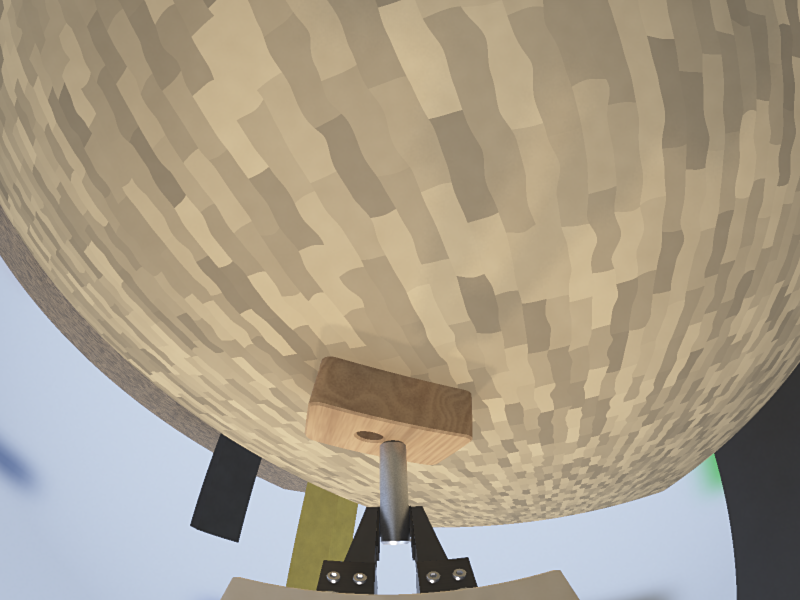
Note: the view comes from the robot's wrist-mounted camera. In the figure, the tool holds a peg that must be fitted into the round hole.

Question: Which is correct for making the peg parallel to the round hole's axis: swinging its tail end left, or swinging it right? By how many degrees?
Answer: left, 7.6°
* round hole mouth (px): (369, 437)
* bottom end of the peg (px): (392, 443)
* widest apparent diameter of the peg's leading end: 21 px
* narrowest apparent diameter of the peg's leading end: 7 px
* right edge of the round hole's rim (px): (383, 439)
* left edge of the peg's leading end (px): (382, 443)
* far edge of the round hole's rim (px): (369, 441)
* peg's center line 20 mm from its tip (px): (393, 484)
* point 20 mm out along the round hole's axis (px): (362, 478)
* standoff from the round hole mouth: 0.7 mm
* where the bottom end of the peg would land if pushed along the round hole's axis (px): (392, 442)
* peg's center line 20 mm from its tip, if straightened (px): (387, 484)
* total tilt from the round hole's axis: 7.6°
